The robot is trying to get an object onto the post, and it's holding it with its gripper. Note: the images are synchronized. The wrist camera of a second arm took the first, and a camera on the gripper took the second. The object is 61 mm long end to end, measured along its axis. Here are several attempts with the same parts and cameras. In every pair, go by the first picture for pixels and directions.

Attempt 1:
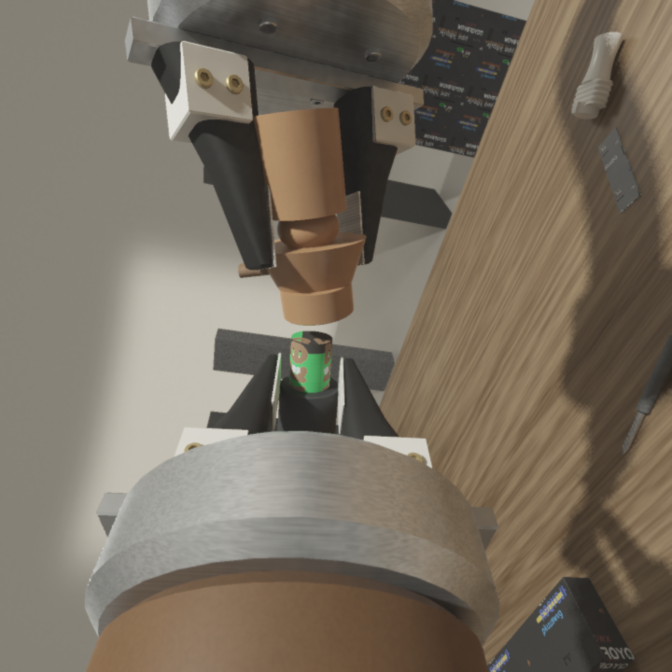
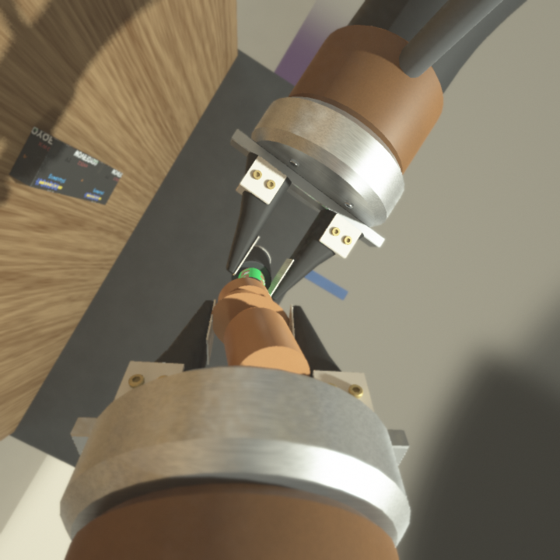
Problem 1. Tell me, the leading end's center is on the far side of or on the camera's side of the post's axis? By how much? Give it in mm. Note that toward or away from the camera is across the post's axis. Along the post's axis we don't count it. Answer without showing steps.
2.1 mm to the far side
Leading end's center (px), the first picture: [318, 311]

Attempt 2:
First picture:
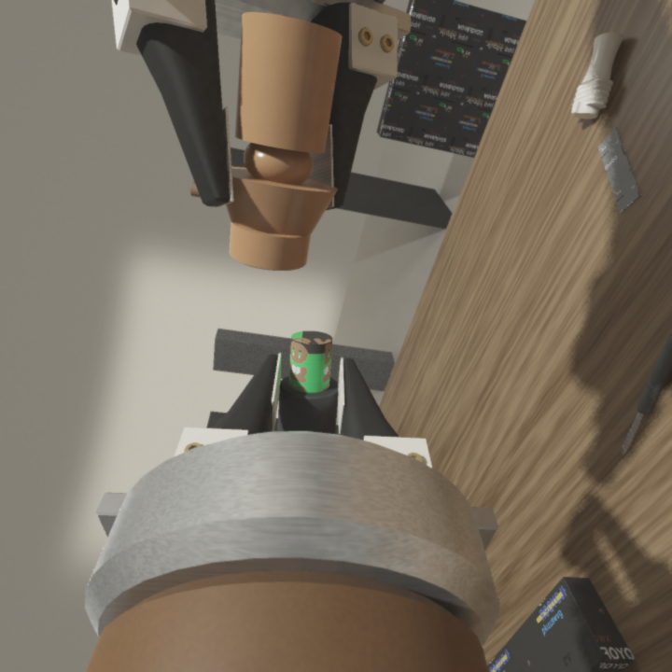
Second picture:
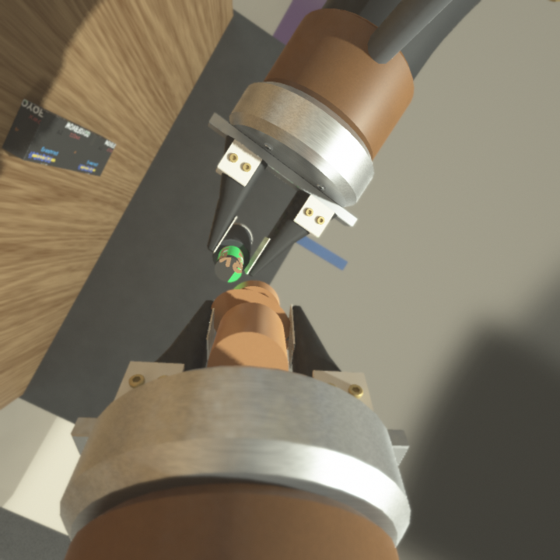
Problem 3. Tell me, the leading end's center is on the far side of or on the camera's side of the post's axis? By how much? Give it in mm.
2.1 mm to the camera's side
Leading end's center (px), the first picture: [268, 257]

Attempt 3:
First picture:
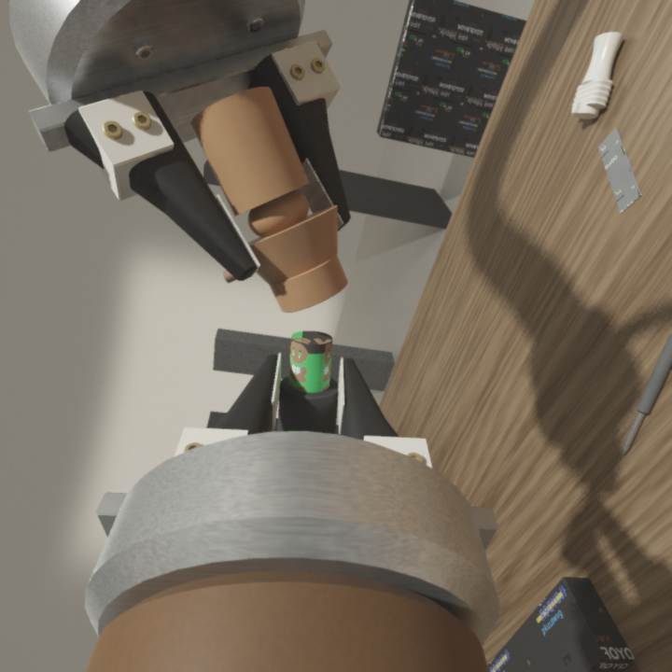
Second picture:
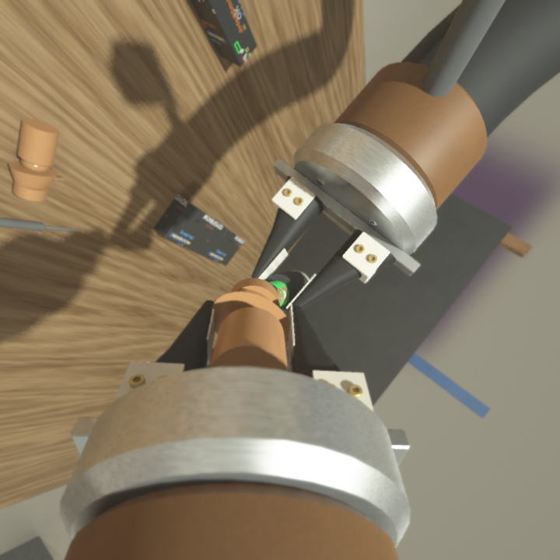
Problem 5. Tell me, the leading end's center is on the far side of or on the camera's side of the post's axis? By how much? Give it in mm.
0.1 mm to the far side
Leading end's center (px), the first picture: [314, 296]

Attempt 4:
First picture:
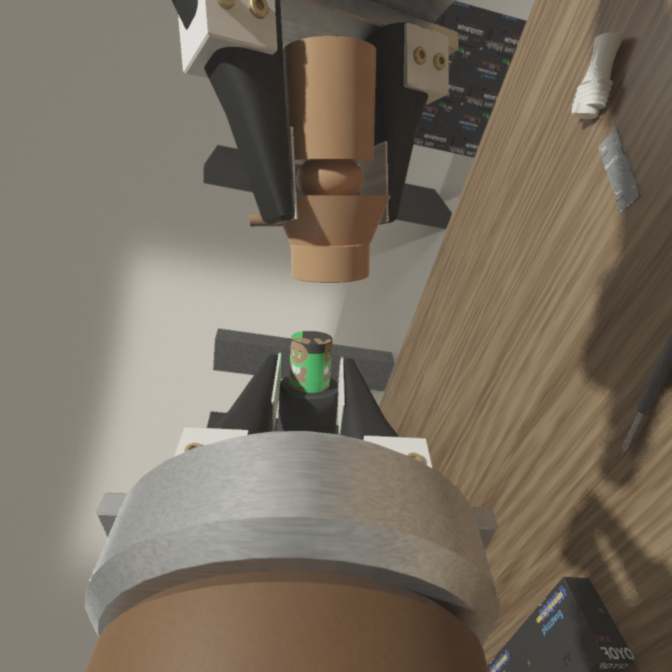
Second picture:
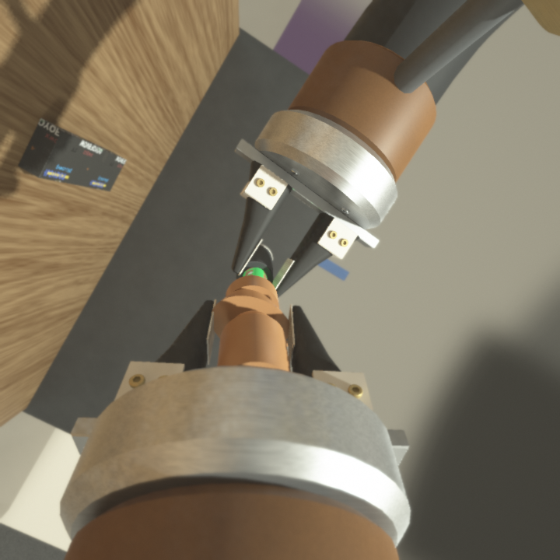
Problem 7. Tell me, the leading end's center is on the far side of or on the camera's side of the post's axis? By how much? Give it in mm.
6.2 mm to the camera's side
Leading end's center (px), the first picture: [330, 275]

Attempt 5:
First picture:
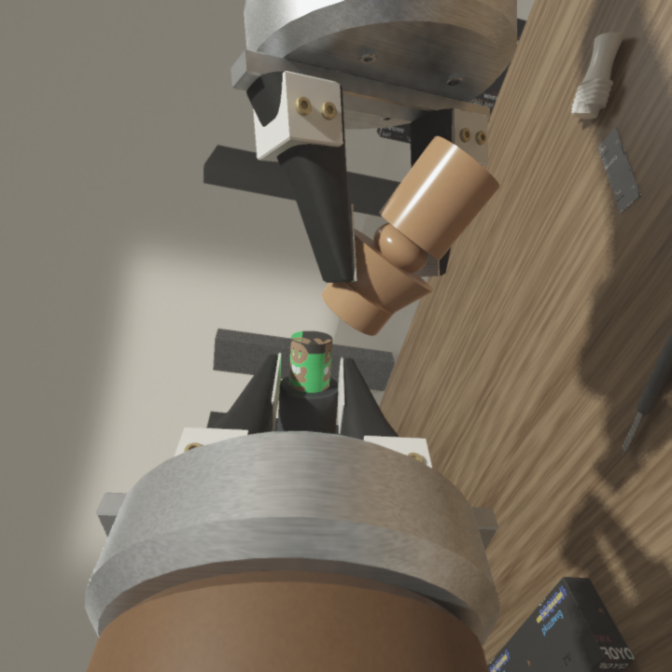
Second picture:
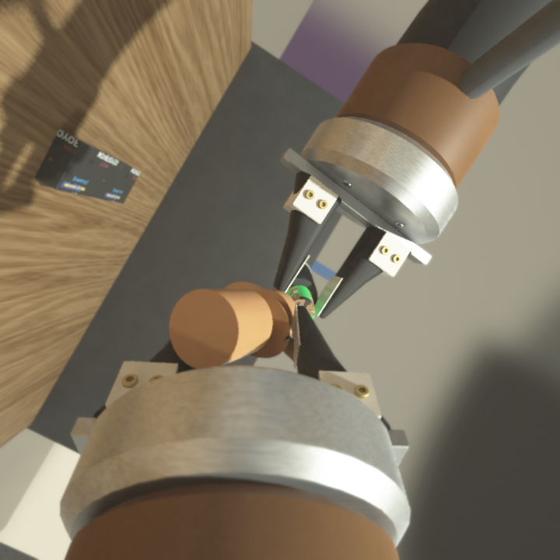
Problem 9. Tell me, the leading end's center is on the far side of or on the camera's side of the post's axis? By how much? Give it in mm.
6.3 mm to the far side
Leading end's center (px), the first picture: [349, 313]

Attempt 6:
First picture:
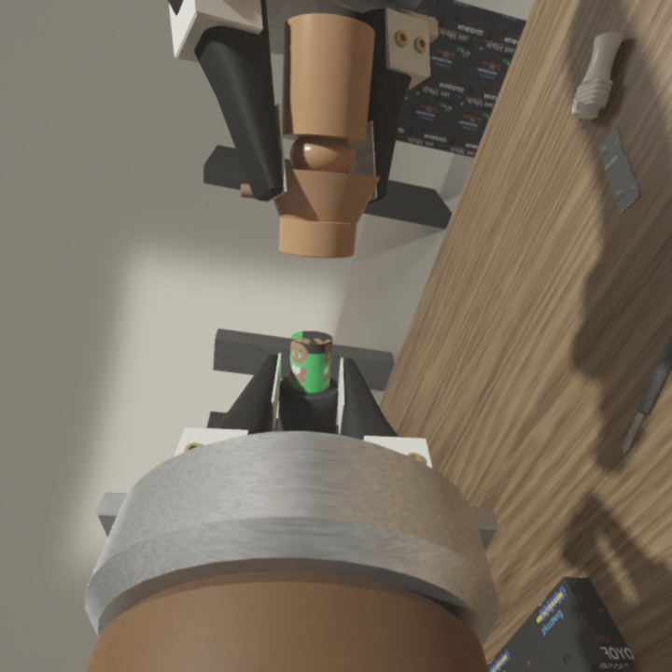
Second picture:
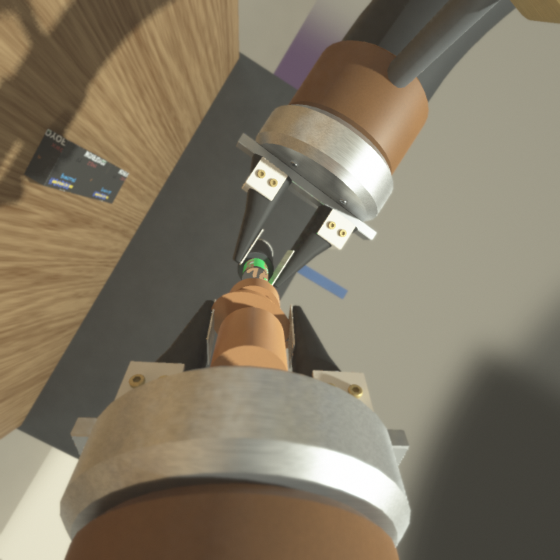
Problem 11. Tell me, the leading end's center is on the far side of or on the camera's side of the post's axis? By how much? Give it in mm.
0.0 mm
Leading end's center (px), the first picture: [316, 252]
